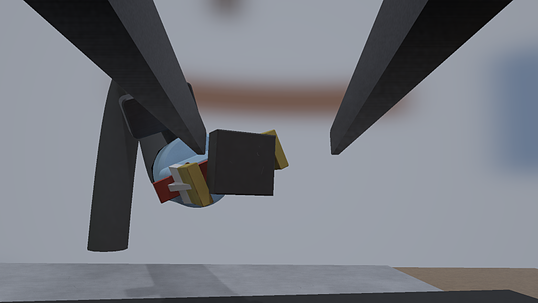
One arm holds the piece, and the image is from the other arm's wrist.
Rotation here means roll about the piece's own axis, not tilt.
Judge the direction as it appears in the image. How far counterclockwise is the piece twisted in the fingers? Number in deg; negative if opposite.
-27
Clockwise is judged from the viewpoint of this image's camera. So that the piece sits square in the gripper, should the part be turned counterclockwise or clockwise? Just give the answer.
Counterclockwise
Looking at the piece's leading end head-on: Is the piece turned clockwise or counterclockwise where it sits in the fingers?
Clockwise
